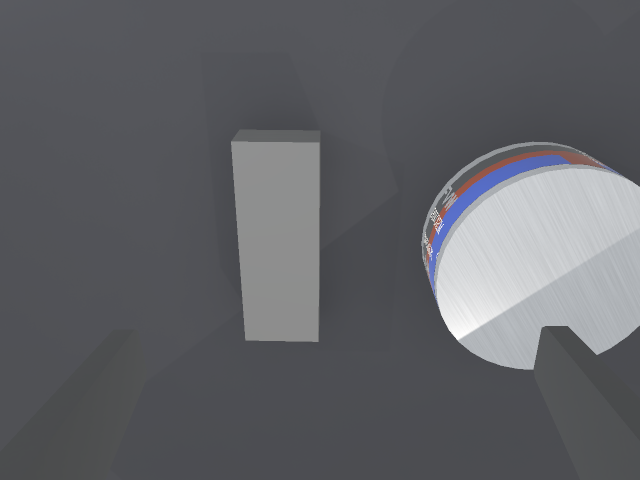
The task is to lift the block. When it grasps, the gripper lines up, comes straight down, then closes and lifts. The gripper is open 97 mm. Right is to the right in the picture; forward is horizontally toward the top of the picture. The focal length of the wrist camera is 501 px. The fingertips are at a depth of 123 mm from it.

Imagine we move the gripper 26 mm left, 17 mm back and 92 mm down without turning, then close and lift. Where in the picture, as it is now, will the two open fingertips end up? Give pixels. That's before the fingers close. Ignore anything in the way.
[163, 247] and [389, 244]

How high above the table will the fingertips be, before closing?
6 mm

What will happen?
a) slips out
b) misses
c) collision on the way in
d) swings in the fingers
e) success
e

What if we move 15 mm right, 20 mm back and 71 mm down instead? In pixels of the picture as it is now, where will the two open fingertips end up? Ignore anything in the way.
[248, 278] and [498, 275]

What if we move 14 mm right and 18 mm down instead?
[213, 311] and [563, 307]

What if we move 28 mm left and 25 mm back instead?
[54, 423] and [413, 422]

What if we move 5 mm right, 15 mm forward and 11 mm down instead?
[169, 277] and [554, 272]

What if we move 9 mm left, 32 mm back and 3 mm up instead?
[123, 454] and [484, 454]

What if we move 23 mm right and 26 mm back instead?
[243, 430] and [607, 429]
